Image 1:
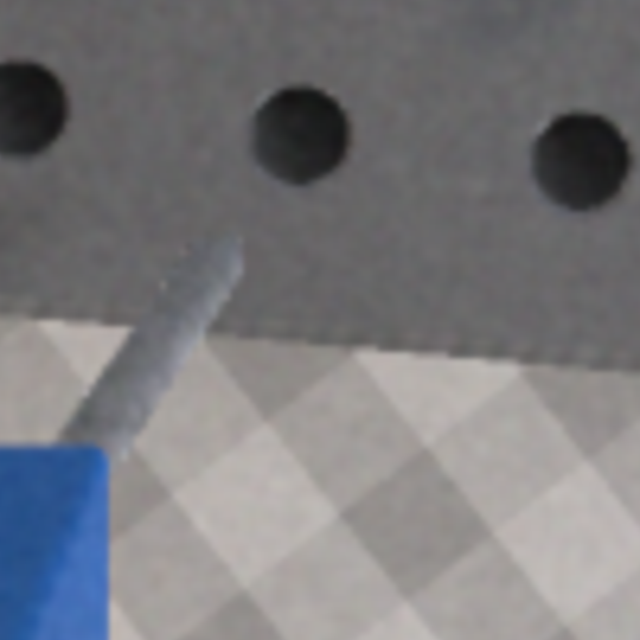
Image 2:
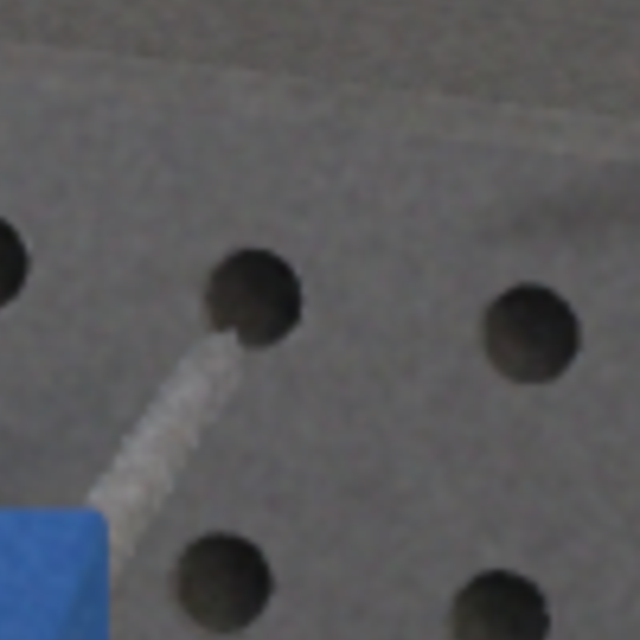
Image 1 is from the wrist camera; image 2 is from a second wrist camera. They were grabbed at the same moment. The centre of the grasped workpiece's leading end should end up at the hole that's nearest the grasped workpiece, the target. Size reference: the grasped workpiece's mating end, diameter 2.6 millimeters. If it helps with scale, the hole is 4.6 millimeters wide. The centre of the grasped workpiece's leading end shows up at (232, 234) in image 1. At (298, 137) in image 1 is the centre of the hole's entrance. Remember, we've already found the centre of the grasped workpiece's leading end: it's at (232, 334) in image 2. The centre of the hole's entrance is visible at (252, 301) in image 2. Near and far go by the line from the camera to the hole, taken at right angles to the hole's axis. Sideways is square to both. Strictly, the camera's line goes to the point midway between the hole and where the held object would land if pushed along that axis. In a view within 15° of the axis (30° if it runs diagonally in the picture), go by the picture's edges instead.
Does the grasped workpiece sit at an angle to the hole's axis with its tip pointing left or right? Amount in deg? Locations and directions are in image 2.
Left, 3 degrees
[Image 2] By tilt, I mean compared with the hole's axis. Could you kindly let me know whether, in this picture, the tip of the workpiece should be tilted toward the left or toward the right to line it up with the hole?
The tip should be tilted toward the right.
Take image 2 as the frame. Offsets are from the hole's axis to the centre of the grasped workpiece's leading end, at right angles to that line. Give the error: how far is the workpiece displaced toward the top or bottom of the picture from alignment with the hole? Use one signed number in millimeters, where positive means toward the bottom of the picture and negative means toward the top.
-1.4 mm
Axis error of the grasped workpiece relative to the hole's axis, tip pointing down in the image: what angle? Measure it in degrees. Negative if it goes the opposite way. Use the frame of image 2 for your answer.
-1
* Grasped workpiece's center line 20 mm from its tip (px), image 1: (122, 399)
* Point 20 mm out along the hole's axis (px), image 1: (227, 290)
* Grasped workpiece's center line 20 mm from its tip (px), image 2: (123, 503)
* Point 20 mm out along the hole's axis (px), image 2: (127, 447)
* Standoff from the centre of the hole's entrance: 9.3 mm
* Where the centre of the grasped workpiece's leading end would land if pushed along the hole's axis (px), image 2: (285, 272)
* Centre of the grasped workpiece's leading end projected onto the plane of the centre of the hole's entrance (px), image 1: (265, 166)
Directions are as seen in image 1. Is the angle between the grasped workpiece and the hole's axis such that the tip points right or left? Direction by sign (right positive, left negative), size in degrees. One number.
3
